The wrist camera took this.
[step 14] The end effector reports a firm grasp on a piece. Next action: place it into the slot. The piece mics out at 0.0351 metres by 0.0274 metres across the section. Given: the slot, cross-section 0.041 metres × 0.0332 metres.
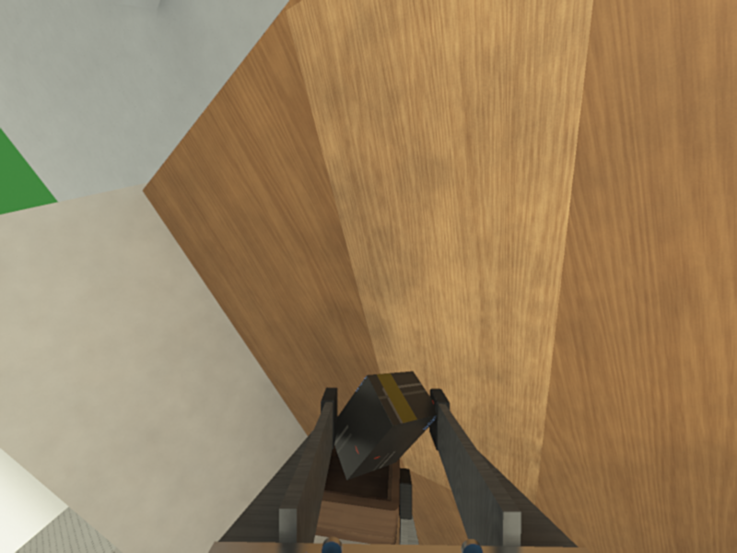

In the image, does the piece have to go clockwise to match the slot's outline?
Yes.
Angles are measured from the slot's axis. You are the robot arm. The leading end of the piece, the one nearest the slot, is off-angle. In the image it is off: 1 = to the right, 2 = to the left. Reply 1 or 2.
2
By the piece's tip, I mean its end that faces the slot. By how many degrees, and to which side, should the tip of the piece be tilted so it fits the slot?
27° to the right
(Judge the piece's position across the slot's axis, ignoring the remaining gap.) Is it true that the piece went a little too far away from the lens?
Yes
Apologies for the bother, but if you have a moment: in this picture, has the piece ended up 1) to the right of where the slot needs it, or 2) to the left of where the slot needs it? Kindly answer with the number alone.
1
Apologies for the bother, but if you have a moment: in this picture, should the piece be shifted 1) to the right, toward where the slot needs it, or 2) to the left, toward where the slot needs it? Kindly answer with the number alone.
2
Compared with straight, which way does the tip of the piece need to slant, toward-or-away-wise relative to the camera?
Toward the camera
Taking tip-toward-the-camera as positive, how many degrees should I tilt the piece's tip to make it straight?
5 degrees
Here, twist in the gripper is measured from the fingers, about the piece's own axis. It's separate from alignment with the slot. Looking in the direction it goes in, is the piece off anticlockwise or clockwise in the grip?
anticlockwise
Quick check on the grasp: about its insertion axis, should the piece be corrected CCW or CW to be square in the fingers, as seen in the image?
CW
